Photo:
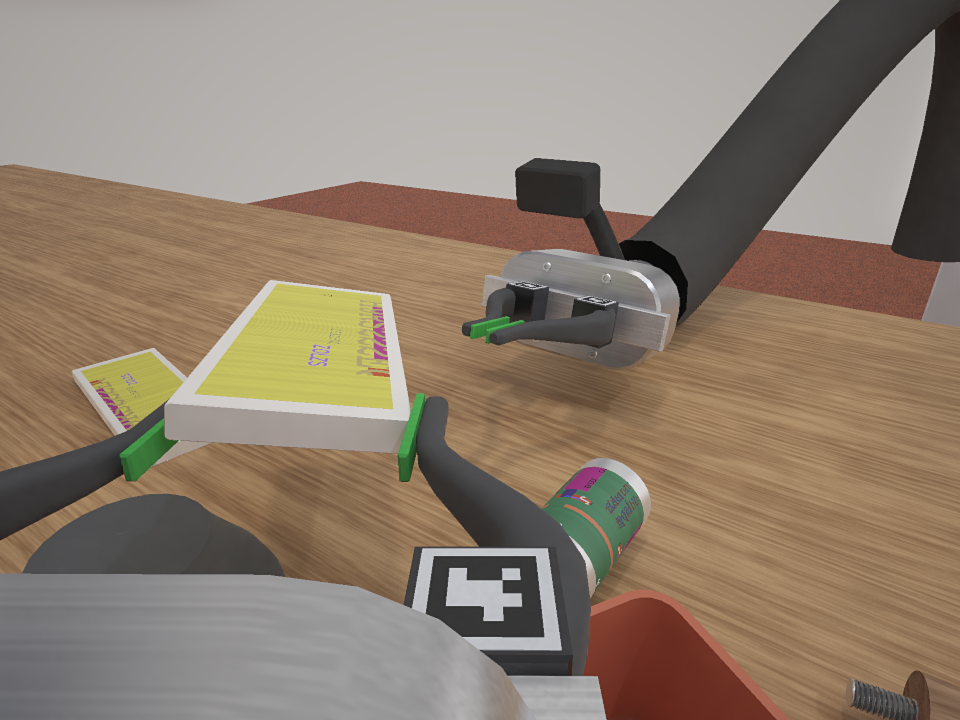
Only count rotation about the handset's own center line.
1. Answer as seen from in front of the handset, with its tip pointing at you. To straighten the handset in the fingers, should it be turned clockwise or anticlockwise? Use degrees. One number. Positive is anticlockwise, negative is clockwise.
-10
